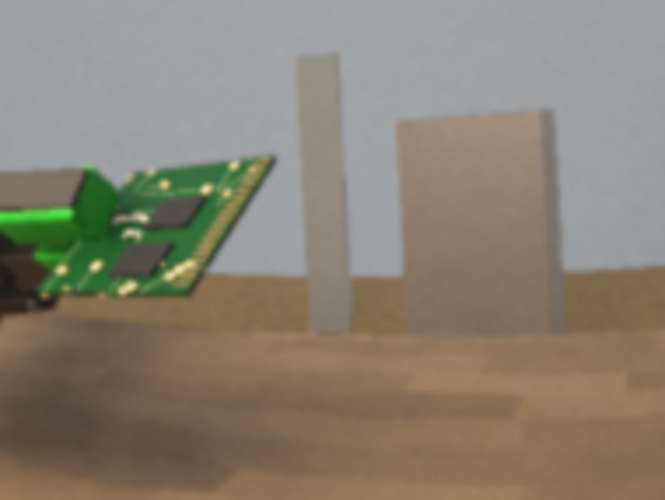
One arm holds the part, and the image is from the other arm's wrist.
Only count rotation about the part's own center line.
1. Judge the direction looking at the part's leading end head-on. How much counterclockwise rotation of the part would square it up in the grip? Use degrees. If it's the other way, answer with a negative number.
17
